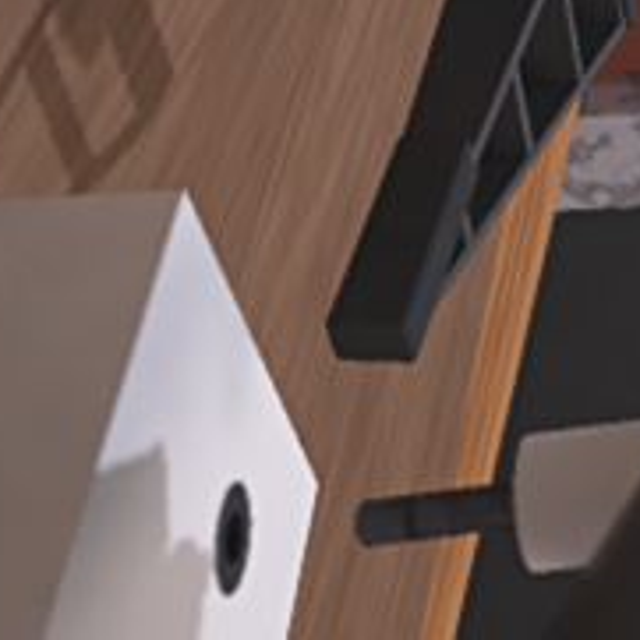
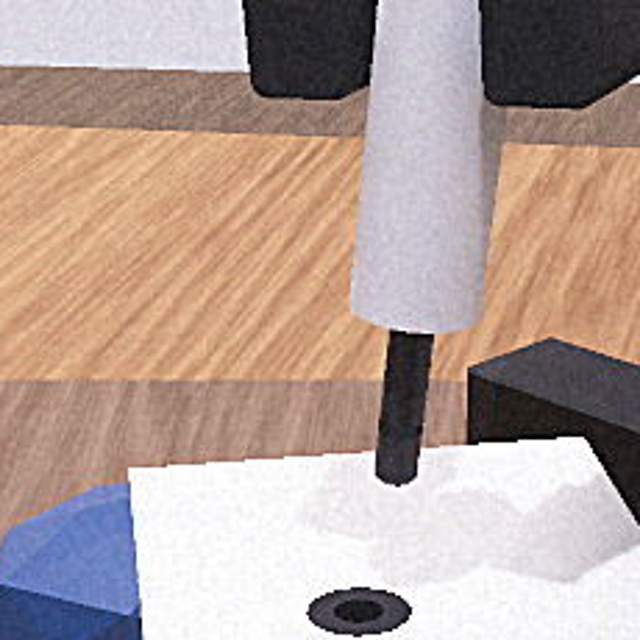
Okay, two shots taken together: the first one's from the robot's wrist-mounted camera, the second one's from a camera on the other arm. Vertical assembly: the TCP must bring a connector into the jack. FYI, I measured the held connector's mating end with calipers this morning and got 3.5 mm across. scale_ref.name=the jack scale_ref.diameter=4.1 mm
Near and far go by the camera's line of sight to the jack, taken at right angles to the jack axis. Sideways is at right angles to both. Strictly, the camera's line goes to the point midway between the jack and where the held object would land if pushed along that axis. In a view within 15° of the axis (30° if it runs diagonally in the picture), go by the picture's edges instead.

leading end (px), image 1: (358, 524)
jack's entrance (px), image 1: (233, 537)
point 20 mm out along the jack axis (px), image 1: (479, 525)
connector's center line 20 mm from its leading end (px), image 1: (606, 493)
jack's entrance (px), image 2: (359, 611)
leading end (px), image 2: (394, 479)
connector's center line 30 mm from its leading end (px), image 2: (439, 91)
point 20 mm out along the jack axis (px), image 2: (356, 380)
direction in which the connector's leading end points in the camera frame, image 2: [-0.07, 0.83, 0.56]
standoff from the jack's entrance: 11.1 mm
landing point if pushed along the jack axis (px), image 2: (394, 603)
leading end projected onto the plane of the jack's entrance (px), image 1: (219, 531)
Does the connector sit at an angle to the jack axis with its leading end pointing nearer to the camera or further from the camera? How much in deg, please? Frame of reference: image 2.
further, 1°
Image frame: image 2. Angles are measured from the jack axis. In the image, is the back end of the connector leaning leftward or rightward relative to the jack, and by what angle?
Rightward, 6°
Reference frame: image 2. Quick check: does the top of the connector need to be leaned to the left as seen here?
Yes.
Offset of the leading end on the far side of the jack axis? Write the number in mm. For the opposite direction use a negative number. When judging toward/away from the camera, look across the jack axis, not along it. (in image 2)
1.5
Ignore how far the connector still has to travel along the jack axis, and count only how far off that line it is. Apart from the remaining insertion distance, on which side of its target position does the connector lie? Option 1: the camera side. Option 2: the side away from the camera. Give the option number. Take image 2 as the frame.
2
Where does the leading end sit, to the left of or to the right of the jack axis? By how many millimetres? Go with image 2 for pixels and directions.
right, 2.9 mm
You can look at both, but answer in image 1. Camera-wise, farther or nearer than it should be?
Nearer
